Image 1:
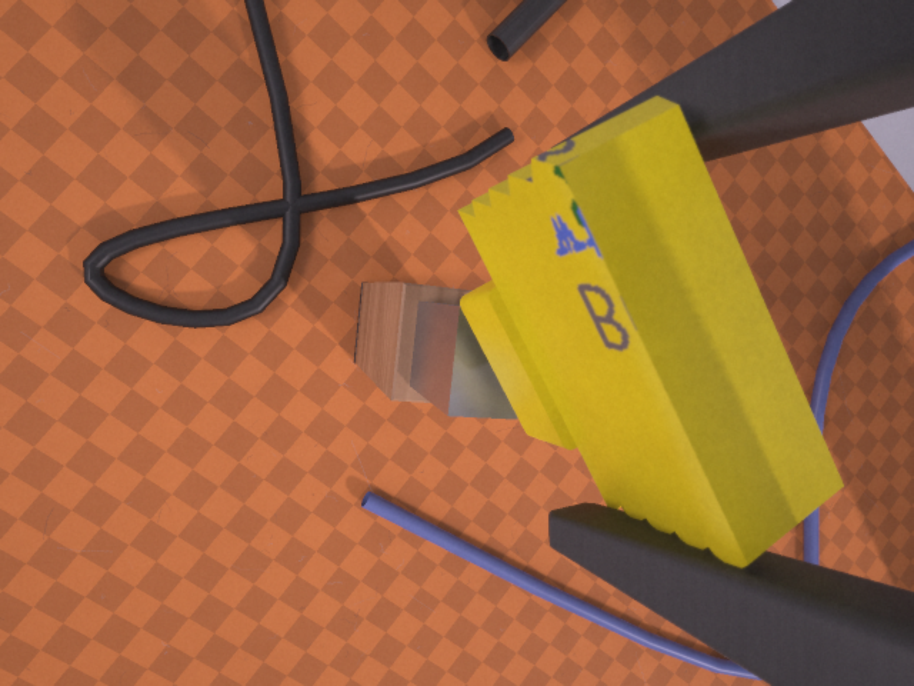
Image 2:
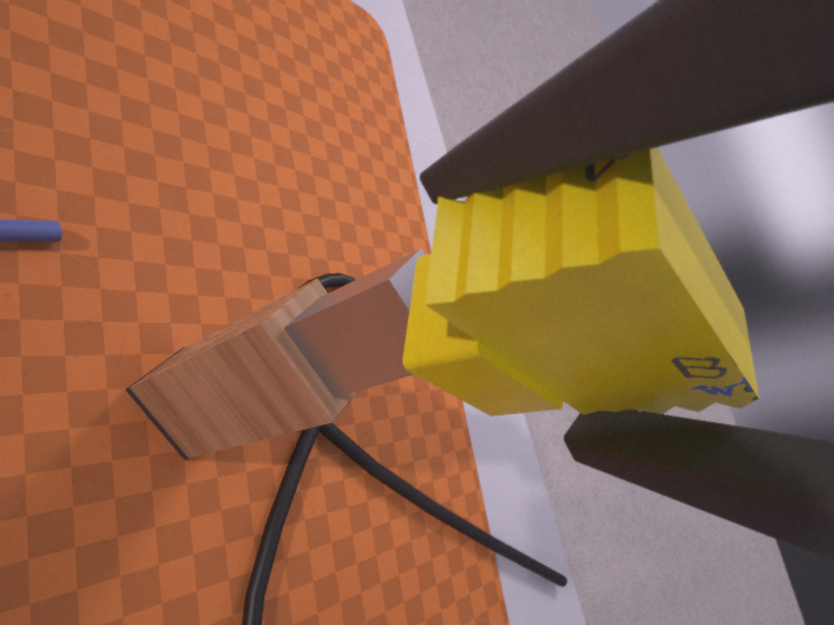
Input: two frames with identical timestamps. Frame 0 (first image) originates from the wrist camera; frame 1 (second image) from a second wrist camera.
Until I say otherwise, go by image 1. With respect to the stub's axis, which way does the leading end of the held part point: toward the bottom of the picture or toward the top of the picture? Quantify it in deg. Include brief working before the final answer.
Leading end at (542, 341)
30 mm back along its center line: (645, 340)
If it were straight, that would be at (641, 362)
The difference has a component of 22.7 px toward the top of the picture
At about 7.86 px/mm, that's 22.7 / 7.86 = 2.9 mm
Its tail end leans asin(2.9 / 30) = 6° that way, so its leading end points toward the bottom of the picture
So: Down, 6°
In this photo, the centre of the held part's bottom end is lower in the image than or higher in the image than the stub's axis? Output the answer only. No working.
Higher
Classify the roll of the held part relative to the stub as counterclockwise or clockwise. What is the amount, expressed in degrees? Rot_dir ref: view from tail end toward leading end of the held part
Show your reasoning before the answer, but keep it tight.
Across its leading end, its midline runs from (507, 271) to (576, 408)
Matched to the stub, that would run from (548, 263) to (536, 419)
So it's rolled about 34° counterclockwise
So: Counterclockwise, 34°
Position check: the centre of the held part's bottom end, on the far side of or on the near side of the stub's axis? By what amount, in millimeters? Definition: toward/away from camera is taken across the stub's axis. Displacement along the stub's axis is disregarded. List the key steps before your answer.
Image 1: leading end at (542, 341), stub at (489, 364)
Image 2: leading end at (456, 339), stub at (432, 305)
Let g be the gap along the axis, d the offset away from image 1's camera, and s the offset downward in image 1
s ≈ -6.7 mm
In image 1 it looks 7.2 mm out along the axis: 0.36 g + 0.93 d + 0.08 s = 7.2
In image 2 it looks 1.7 mm out along the axis: 0.8 g - 0.59 d - 0.08 s = 1.7
Solving: g = 5.9 mm, d = 6.0 mm
So: Far side, 6.0 mm
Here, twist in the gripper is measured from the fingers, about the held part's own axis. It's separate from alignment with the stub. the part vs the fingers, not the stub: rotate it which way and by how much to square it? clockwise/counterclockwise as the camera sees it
clockwise, 29°
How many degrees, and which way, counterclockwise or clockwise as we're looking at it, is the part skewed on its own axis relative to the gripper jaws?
29 degrees counterclockwise
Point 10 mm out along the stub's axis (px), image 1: (509, 372)
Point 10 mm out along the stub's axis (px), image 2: (473, 289)
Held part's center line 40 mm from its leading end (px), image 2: (694, 290)
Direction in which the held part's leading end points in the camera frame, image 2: [-0.77, 0.20, 0.60]
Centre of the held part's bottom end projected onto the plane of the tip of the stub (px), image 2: (431, 347)
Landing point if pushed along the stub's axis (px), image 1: (528, 338)
